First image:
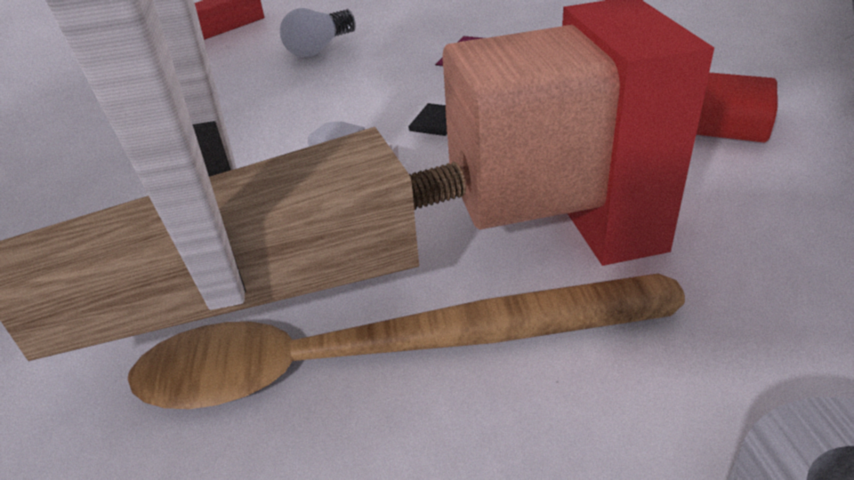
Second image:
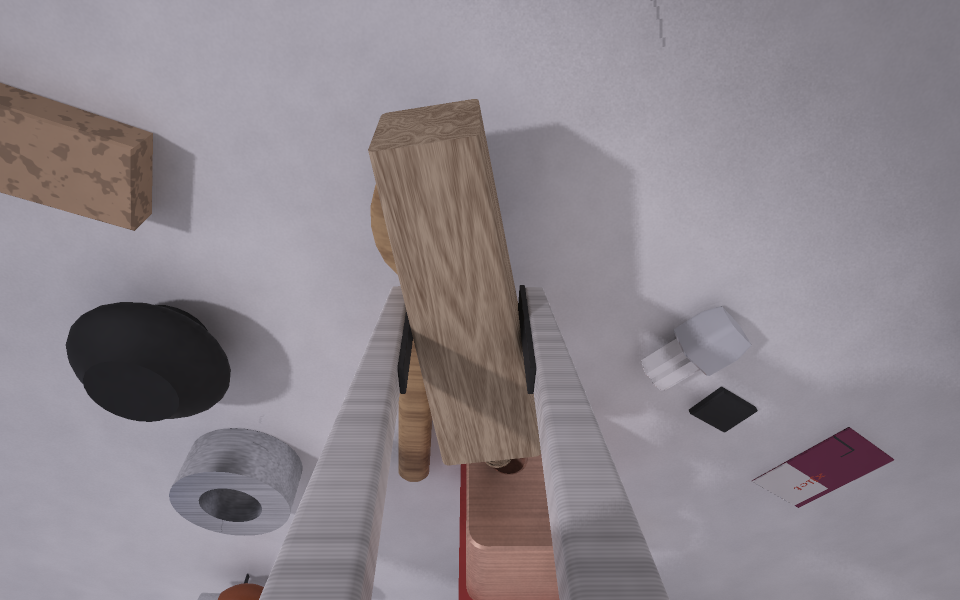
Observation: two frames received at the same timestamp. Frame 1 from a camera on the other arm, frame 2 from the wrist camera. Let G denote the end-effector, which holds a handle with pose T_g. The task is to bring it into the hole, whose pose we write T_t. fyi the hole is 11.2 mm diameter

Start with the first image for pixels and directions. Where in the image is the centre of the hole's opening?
(465, 173)
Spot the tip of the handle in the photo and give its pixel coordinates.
(459, 178)
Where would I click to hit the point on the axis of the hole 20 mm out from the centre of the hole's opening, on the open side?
(393, 186)
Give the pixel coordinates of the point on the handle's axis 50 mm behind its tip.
(276, 229)
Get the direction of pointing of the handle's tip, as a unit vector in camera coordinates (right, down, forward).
[0.93, -0.27, 0.25]
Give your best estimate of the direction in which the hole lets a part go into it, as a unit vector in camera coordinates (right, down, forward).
[0.98, -0.19, 0.12]
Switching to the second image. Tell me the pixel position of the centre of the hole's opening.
(508, 457)
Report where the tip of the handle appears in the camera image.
(498, 455)
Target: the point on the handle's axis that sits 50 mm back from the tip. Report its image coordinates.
(474, 344)
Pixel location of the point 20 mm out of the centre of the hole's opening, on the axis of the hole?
(511, 417)
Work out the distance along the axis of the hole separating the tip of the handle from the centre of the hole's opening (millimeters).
2.4 mm
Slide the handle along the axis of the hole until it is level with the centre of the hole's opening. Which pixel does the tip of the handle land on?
(497, 459)
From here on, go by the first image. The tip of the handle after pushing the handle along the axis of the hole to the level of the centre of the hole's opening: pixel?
(468, 177)
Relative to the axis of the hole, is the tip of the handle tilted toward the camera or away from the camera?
Away
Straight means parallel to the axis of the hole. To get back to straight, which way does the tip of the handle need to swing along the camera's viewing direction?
Toward the camera
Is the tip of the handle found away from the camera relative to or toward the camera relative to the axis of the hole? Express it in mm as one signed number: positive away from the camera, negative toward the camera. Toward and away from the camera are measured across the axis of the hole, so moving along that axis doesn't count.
-3.4
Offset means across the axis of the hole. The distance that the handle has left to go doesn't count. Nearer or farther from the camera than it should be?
nearer
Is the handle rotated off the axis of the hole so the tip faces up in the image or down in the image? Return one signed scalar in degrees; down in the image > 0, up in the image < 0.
-5
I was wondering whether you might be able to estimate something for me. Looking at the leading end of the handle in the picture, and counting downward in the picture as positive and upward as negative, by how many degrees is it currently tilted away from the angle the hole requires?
-5°
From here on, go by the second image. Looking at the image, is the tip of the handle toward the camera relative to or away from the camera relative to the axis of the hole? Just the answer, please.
Toward
